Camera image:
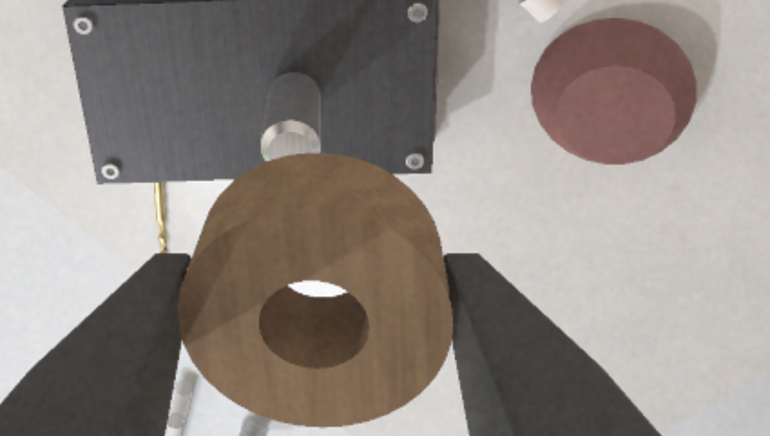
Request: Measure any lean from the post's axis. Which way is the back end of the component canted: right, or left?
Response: It's canted left.
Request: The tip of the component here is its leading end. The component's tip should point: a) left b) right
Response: a
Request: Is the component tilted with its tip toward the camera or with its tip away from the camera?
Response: It's tilted 2° with its tip away from the camera.
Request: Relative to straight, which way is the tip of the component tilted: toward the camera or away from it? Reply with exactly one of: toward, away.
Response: away
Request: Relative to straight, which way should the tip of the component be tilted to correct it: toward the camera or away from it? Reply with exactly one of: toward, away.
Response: toward
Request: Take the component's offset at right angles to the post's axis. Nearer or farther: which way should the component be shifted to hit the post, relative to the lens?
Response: Farther
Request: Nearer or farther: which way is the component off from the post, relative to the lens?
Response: Nearer
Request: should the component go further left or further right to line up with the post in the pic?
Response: further left
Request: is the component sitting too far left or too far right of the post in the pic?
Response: too far right
